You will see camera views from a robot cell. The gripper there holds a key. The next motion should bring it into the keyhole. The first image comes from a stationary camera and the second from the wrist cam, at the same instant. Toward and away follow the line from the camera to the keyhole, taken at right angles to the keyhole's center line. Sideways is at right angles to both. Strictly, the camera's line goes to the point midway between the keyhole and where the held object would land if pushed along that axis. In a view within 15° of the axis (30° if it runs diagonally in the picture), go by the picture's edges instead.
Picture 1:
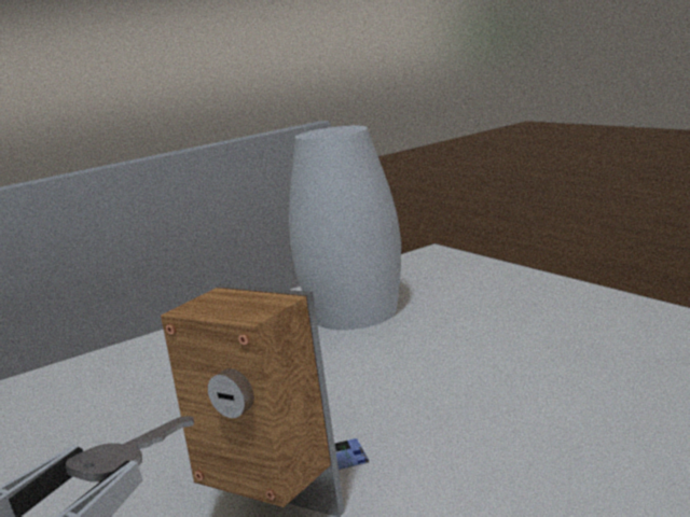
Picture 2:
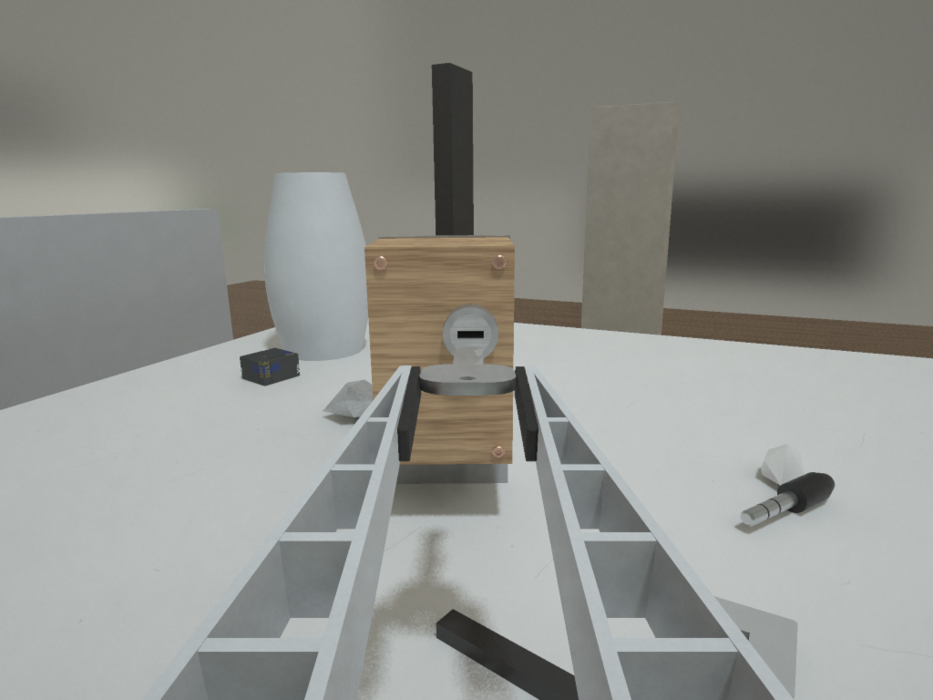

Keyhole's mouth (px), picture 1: (225, 396)
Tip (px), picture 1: (191, 418)
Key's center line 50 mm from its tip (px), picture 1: (90, 468)
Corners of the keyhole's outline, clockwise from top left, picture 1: (216, 392), (233, 395), (234, 401), (217, 398)
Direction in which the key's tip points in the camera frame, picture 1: [0.56, -0.20, 0.81]
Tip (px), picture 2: (469, 350)
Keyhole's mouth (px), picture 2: (470, 334)
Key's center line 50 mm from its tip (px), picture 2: (467, 383)
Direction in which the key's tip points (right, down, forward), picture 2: [0.01, -0.16, 0.99]
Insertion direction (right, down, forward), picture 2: [0.01, -0.26, 0.96]
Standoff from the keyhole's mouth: 20.6 mm
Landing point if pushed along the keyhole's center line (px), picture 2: (469, 334)
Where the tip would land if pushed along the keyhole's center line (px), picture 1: (225, 396)
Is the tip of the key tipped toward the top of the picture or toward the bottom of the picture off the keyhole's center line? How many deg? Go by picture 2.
Down, 6.2°
